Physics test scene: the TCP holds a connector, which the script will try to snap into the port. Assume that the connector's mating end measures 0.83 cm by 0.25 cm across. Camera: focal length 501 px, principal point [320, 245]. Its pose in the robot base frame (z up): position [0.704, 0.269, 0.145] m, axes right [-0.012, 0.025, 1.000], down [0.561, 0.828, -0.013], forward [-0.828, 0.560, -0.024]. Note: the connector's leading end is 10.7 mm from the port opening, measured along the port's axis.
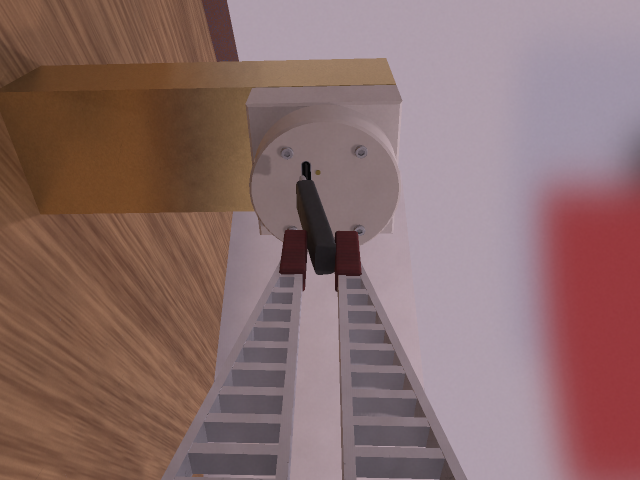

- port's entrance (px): [306, 172]
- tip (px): [302, 185]
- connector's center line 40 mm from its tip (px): [321, 245]
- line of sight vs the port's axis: 26 degrees
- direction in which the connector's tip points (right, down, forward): [-0.17, -0.55, 0.82]
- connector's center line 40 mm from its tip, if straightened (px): [296, 247]
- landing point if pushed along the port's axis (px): [303, 172]
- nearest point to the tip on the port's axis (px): [305, 185]

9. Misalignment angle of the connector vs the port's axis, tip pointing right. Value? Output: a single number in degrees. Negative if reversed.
-11

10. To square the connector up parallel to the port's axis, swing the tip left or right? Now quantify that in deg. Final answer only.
right, 11 degrees

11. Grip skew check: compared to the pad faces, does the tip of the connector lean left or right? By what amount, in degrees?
left, 11 degrees

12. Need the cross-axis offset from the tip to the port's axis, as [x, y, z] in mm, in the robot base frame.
[0.0, 0.0, 1.2]

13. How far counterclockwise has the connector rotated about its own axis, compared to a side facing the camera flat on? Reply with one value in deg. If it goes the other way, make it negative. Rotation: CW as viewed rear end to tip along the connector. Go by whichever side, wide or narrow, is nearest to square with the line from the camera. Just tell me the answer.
-15

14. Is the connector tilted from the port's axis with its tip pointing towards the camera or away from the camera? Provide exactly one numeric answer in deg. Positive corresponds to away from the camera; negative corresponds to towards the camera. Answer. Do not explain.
1

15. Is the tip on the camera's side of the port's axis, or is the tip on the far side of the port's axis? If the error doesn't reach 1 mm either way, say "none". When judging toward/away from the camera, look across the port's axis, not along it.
none

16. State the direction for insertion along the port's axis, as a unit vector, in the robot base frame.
[-1.00, 0.00, 0.00]
